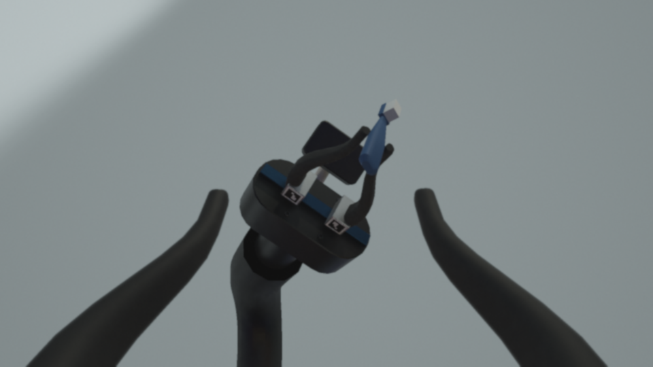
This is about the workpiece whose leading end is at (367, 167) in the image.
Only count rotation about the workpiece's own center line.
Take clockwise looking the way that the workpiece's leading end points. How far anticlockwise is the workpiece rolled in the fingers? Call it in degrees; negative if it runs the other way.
24
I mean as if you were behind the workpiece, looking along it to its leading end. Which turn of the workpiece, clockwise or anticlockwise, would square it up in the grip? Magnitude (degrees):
24° clockwise
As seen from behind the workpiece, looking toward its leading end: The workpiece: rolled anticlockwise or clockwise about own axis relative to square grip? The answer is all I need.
anticlockwise
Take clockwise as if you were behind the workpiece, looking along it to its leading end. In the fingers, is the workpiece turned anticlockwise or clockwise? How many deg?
24° anticlockwise
